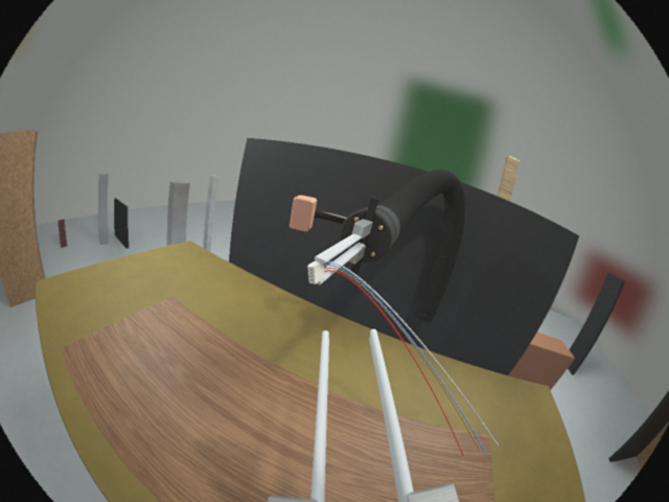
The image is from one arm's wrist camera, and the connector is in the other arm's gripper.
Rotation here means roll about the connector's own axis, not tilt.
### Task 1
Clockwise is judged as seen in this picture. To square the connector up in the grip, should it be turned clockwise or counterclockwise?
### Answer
Clockwise
